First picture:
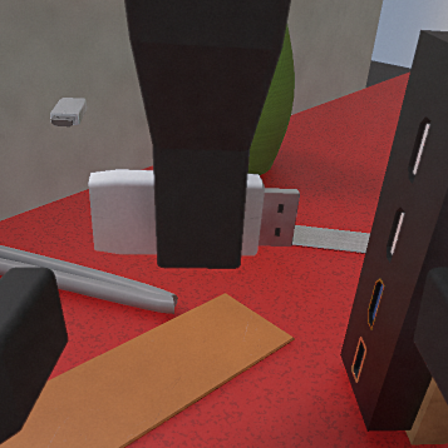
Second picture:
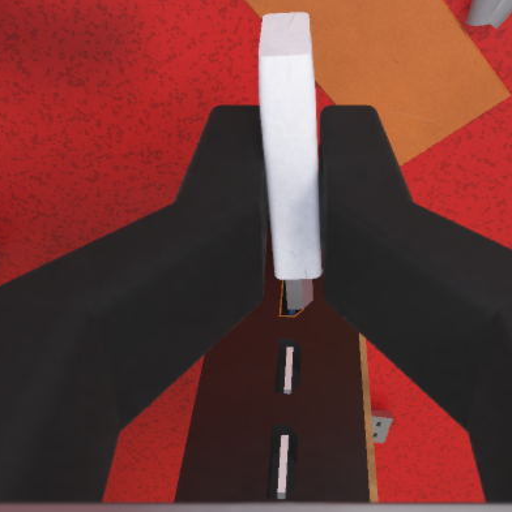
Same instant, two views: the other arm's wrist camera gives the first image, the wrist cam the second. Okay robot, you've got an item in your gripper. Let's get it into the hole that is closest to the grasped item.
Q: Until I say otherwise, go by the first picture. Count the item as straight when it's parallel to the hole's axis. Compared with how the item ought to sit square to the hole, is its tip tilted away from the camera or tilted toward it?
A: Away from the camera

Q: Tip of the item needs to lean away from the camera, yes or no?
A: No

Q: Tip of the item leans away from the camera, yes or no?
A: Yes

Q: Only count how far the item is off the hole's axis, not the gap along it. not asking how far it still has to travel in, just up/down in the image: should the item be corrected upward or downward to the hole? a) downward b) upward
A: a

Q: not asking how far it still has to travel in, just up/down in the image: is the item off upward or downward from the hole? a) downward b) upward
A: b

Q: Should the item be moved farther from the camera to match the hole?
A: No

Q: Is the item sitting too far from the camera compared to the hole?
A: Yes

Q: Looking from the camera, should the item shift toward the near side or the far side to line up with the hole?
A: Near side
